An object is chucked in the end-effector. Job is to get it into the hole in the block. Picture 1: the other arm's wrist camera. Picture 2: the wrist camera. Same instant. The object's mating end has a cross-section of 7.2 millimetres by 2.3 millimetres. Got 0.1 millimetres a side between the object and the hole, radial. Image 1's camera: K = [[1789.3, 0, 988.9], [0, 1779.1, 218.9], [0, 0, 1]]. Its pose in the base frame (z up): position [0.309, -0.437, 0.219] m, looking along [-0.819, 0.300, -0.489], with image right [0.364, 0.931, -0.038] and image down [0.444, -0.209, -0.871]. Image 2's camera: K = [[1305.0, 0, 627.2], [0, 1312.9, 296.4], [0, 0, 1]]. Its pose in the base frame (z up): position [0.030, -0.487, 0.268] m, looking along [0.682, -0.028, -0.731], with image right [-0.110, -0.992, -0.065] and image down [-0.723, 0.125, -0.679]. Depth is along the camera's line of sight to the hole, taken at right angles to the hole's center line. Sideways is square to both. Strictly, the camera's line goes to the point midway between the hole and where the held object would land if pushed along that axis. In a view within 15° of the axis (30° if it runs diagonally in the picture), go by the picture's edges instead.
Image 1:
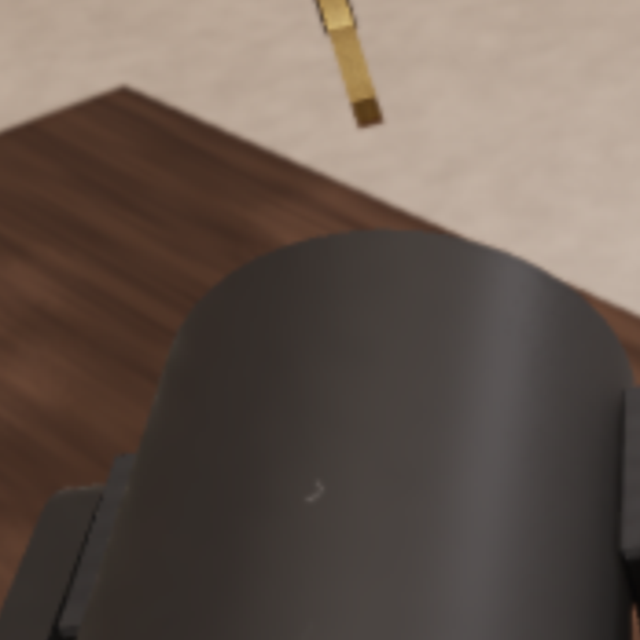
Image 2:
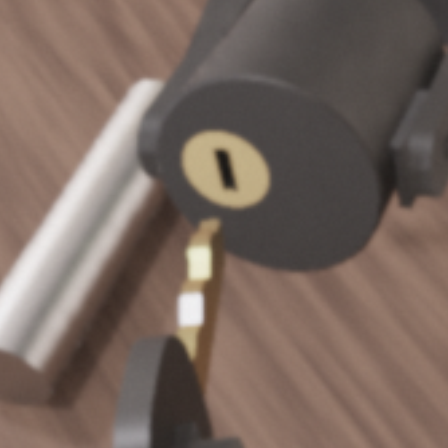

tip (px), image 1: [366, 109]
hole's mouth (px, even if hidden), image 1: [486, 376]
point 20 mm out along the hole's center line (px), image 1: [504, 221]
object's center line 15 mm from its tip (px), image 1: [341, 29]
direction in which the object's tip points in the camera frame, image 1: [0.41, 0.54, -0.73]
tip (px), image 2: [212, 227]
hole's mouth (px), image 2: [225, 169]
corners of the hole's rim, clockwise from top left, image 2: [212, 148], [229, 149], [238, 191], [222, 190]
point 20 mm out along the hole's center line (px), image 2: [172, 247]
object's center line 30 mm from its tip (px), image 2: [186, 382]
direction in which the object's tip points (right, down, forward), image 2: [-0.15, -0.62, 0.77]
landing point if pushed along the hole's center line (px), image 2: [281, 122]
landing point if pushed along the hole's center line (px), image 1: [320, 308]
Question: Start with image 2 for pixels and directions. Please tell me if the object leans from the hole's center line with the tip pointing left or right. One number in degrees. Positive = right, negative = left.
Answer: -13.2
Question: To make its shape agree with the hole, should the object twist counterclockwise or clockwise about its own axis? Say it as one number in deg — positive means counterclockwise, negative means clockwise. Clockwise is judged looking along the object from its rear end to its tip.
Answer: -0.8
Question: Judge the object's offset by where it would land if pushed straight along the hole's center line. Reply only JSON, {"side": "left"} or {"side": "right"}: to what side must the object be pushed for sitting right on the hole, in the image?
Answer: {"side": "left"}
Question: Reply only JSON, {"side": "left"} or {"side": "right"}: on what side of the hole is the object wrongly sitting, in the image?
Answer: {"side": "right"}
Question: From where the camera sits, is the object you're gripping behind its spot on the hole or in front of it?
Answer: In front
